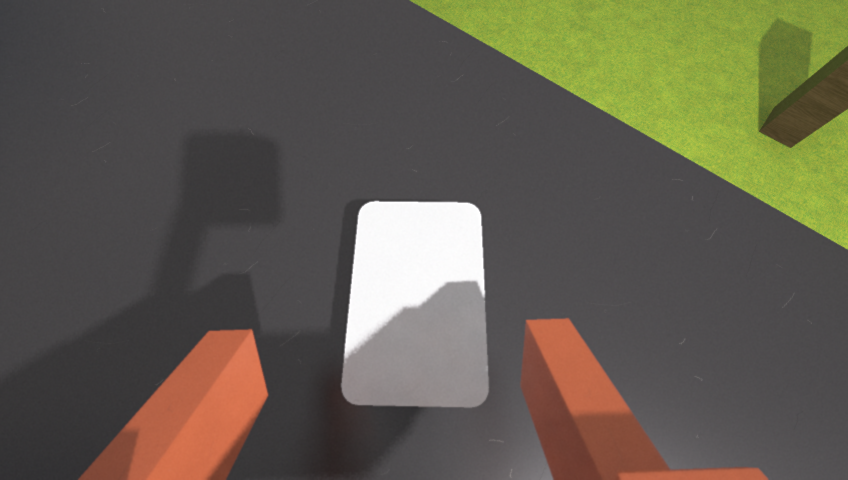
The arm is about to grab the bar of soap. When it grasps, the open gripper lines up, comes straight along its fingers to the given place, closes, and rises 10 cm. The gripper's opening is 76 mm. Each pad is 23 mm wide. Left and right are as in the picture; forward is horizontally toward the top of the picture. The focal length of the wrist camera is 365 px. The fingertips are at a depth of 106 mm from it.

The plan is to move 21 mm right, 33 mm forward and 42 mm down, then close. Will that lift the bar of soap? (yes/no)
no

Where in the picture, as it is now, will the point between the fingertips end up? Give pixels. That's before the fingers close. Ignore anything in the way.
(452, 288)

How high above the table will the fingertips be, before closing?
12 mm
